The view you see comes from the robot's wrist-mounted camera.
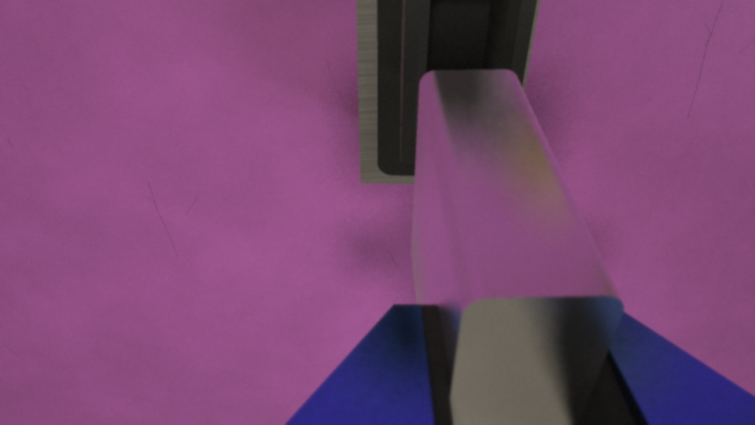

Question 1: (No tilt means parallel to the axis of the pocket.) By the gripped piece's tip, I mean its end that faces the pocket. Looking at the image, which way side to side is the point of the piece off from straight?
Left

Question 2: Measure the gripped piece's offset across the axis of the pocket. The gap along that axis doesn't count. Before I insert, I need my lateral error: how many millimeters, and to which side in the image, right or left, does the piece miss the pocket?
3.8 mm, left
